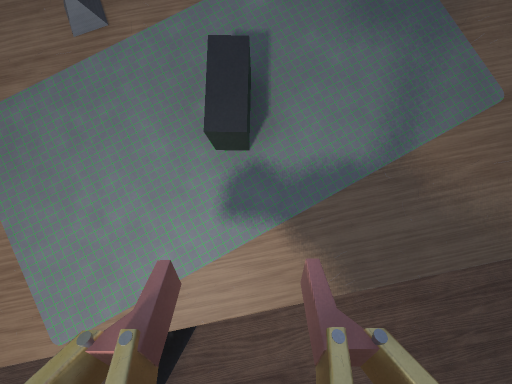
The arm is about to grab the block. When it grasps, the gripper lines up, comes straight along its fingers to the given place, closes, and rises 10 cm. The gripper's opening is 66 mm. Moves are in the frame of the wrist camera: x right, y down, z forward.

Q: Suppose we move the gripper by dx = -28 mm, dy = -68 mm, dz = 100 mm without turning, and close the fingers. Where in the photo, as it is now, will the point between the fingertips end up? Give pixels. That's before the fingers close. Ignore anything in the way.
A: (218, 165)

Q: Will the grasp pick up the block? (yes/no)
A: no

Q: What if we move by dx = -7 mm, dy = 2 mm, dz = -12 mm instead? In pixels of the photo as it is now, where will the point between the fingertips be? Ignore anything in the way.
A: (221, 285)

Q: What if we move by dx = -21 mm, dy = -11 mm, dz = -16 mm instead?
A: (189, 262)

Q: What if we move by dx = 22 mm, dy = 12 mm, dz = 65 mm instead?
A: (272, 257)

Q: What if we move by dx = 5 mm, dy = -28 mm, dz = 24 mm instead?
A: (249, 214)

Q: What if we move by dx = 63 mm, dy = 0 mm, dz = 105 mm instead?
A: (310, 233)

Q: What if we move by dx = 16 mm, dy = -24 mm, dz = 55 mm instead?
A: (265, 215)

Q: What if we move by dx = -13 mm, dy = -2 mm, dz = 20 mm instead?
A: (220, 257)

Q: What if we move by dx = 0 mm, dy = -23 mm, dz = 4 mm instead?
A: (240, 227)
